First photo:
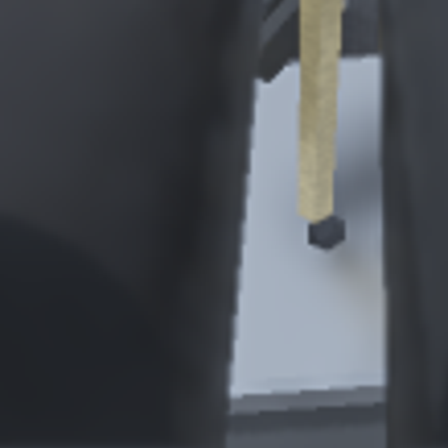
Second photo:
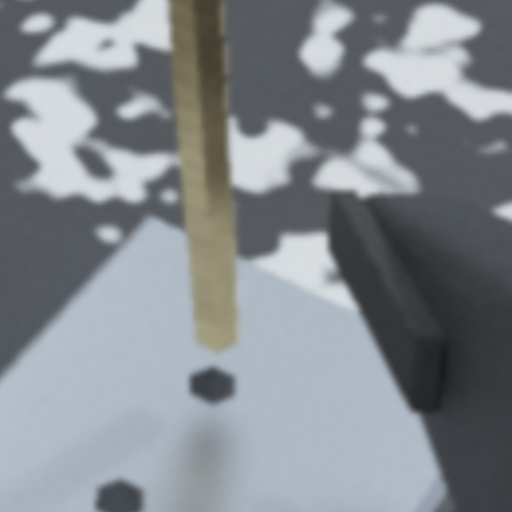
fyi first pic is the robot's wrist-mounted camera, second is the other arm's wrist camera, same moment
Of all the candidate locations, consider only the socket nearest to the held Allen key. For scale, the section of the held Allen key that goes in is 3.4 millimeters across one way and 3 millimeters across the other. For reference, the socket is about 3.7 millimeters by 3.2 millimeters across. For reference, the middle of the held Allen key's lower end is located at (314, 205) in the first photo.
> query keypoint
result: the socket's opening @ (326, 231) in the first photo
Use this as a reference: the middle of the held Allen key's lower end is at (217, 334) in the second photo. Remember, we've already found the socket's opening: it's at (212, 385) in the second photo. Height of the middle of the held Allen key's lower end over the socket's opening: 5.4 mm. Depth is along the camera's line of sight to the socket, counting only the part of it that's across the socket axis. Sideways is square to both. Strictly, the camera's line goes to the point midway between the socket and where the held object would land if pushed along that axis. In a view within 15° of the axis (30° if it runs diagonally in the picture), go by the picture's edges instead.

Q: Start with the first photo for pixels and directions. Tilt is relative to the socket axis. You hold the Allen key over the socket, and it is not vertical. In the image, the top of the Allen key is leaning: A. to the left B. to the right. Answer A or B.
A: B
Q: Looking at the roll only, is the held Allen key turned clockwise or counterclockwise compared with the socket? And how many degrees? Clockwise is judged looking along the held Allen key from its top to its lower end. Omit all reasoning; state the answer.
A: 0.0 degrees
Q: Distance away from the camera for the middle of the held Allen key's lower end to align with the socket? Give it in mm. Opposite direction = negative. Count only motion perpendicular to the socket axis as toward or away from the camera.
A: 0
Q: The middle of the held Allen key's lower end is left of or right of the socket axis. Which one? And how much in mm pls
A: 0 mm
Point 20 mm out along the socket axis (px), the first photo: (278, 127)
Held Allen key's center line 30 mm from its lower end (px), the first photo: (321, 20)
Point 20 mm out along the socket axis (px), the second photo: (229, 178)
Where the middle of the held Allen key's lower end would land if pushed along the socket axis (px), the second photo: (213, 385)
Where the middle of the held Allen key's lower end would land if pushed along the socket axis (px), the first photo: (326, 231)
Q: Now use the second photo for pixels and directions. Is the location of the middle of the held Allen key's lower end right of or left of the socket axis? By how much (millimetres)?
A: 0 mm
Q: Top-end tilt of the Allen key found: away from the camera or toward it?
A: The top end is tilted 11.4° toward the camera.
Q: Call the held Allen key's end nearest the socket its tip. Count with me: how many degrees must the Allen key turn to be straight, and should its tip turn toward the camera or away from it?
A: 11.4 degrees, toward the camera.
